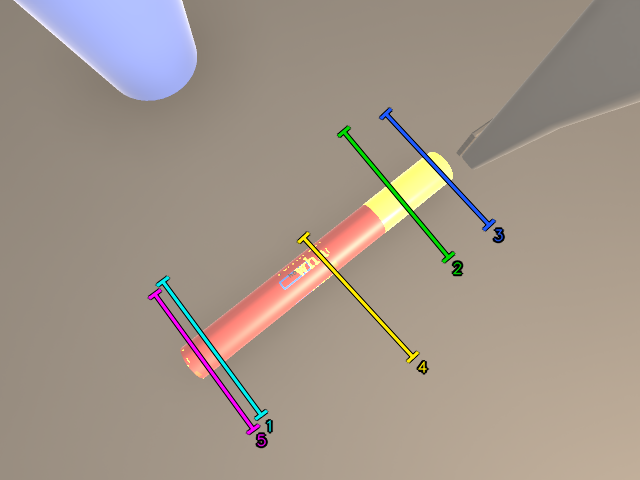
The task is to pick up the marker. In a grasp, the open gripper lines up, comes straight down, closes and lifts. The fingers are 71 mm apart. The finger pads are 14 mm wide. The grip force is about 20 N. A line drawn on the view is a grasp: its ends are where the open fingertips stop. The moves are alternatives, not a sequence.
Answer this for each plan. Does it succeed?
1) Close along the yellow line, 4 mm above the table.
Yes
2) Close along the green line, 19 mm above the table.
No
